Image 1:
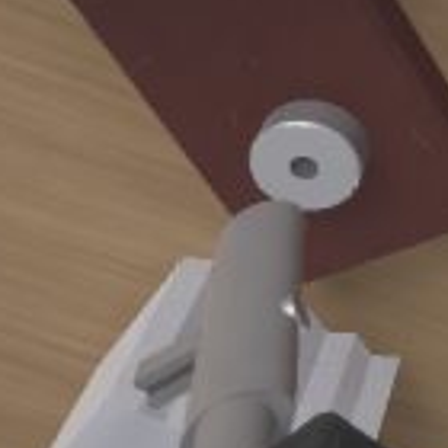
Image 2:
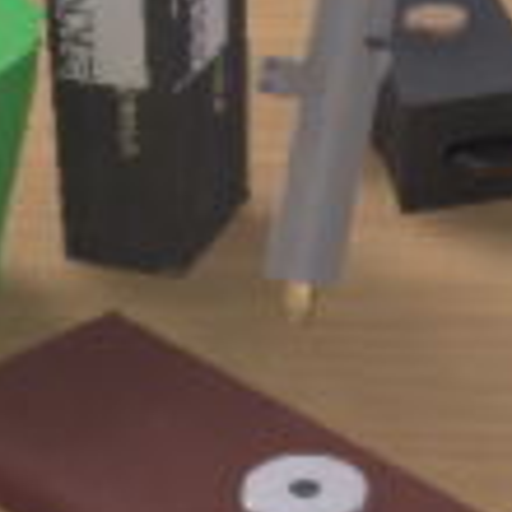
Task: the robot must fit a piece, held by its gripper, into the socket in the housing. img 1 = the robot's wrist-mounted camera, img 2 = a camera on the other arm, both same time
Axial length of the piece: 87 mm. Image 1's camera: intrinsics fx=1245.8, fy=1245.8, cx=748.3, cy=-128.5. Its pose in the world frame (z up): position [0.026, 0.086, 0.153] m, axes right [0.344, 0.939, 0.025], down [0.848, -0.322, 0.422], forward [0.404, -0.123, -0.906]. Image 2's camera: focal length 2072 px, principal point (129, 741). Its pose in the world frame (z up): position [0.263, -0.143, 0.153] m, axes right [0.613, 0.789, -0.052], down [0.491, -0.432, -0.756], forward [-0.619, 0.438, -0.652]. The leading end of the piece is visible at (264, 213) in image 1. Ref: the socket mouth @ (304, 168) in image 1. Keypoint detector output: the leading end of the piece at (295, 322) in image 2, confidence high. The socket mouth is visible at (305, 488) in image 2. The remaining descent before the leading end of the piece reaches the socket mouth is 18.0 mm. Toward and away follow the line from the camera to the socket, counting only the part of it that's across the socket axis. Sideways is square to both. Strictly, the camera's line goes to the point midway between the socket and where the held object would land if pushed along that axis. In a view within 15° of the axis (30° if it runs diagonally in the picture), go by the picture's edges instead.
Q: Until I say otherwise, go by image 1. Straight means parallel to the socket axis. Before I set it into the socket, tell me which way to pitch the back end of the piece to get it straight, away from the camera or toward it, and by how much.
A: Away from the camera by 20°

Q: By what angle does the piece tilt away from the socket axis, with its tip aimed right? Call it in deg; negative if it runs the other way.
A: -8

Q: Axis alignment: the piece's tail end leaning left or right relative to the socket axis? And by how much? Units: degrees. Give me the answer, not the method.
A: 8 degrees right

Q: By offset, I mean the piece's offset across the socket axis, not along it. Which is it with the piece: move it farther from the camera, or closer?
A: Move it farther from the camera, 7.3 mm.

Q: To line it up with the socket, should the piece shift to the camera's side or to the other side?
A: the other side
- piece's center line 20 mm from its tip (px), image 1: (254, 293)
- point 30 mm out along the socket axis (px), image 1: (226, 333)
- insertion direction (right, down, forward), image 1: [-0.03, -0.42, 0.91]
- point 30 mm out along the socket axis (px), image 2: (305, 259)
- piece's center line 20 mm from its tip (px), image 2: (327, 146)
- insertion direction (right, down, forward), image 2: [0.05, 0.76, 0.65]
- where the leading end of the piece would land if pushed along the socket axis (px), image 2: (295, 453)
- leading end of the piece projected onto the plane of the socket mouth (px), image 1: (308, 123)

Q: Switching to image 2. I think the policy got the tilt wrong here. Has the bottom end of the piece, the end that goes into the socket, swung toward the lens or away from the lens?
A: toward

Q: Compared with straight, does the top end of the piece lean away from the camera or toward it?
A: away

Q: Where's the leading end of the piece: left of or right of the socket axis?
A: left

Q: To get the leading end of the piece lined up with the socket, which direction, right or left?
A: right
